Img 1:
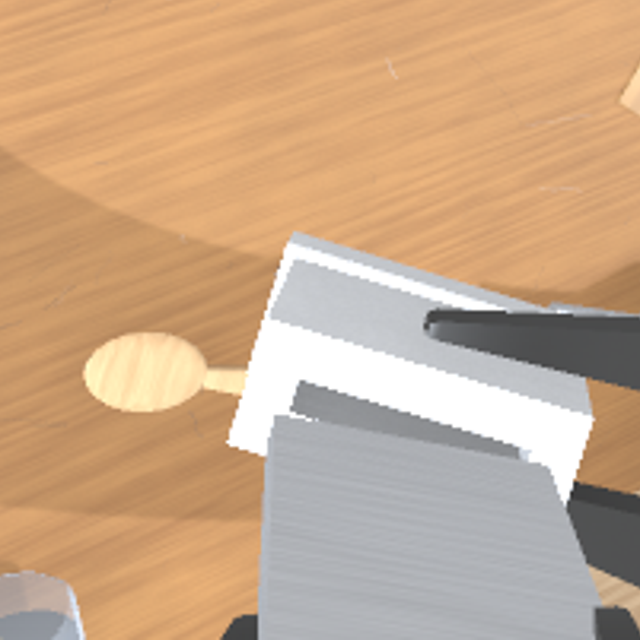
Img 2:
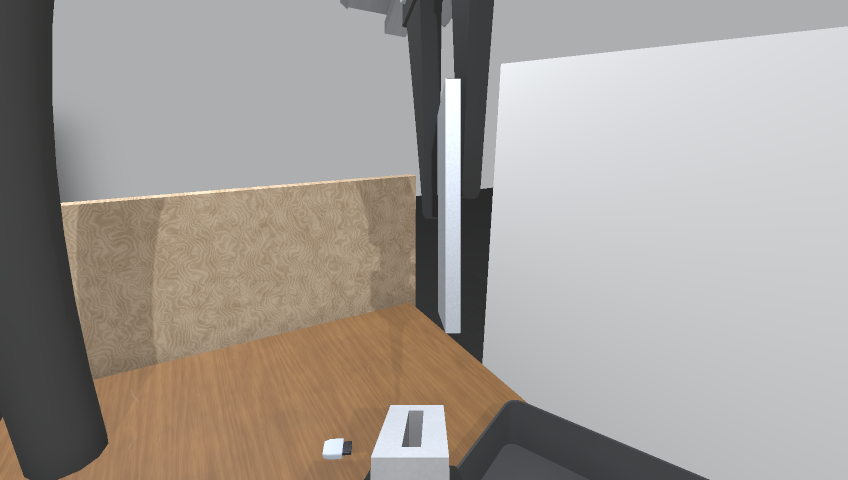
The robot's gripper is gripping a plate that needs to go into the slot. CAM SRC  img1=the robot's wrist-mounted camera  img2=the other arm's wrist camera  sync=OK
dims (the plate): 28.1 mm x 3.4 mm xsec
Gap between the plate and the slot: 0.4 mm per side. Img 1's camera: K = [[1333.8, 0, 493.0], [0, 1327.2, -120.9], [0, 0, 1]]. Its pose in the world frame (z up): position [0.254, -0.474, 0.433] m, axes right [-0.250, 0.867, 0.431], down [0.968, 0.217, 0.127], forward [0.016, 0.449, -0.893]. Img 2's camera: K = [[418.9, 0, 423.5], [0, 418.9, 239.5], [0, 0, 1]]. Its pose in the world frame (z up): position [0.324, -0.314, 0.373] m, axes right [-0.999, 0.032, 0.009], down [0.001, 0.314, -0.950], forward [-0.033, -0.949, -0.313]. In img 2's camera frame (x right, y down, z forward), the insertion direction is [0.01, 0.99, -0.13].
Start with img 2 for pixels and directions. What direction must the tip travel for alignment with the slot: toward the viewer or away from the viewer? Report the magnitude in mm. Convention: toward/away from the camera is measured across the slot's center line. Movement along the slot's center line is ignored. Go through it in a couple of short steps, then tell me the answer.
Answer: Img 2: tip at (447, 321), slot at (414, 426)
Img 1: tip at (409, 454), slot at (410, 431)
Let g be the gap along the axis, d the offset away from img 2's camera, and s the offset to the right in img 2
s ≈ 8.7 mm
In img 2 it looks 24.7 mm out along the axis: 0.96 g + 0.28 d - 0.01 s = 24.7
In img 1 it looks 0.2 mm across the axis (right is positive): -0.98 d + 0.18 s = 0.2
Solving: g = 25.4 mm, d = 1.4 mm
Answer: toward, 1.4 mm
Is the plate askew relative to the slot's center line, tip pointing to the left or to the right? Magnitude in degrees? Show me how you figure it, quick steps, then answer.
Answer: Tip at (447, 321)
50 mm back along its center line: (447, 128)
If it were straight, that would be at (445, 136)
The difference has a component of 1.2 px to the right
At about 3.75 px/mm, that's 1.2 / 3.75 = 0.3 mm
Its back end leans asin(0.3 / 50) = 0° that way
Answer: 0°
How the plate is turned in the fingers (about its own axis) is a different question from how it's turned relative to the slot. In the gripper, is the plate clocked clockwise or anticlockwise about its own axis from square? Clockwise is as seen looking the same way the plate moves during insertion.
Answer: clockwise
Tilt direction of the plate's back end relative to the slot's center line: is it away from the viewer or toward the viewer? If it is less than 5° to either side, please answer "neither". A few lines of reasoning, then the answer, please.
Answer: Tip at (447, 321)
50 mm back along its center line: (447, 128)
If it were straight, that would be at (445, 136)
The difference has a component of 10.1 px toward the viewer
At about 1.46 px/mm, that's 10.1 / 1.46 = 6.9 mm
Its back end leans asin(6.9 / 50) = 8° that way, so its tip points away from the viewer
Answer: toward
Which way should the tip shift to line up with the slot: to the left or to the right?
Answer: left
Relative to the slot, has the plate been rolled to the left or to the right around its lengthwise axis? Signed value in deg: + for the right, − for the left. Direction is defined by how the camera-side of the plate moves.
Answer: 3
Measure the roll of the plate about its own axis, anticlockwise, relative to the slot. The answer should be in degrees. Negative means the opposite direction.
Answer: 3
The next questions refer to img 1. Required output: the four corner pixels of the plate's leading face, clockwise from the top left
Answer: (274, 412), (548, 464), (540, 496), (265, 445)
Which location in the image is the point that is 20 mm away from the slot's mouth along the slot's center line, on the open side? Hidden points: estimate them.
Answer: (400, 514)
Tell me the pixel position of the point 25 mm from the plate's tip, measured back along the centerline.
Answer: (435, 604)
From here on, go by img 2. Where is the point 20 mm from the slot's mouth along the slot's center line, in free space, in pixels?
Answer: (413, 343)
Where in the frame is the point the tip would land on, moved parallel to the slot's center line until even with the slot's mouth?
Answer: (449, 424)
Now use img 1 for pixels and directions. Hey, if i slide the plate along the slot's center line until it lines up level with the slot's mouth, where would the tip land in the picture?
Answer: (421, 357)
